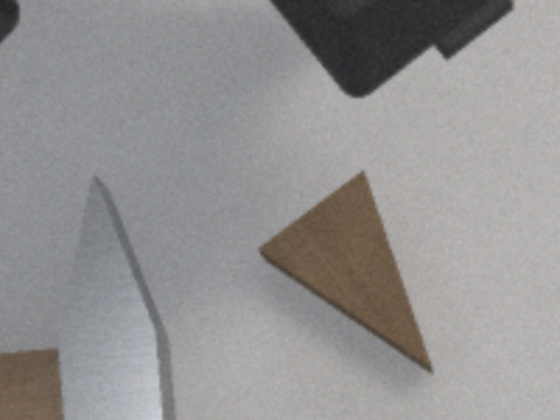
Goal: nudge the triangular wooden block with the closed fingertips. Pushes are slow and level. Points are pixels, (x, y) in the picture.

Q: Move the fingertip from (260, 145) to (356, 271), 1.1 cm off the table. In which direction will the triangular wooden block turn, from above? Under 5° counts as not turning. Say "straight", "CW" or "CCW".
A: straight
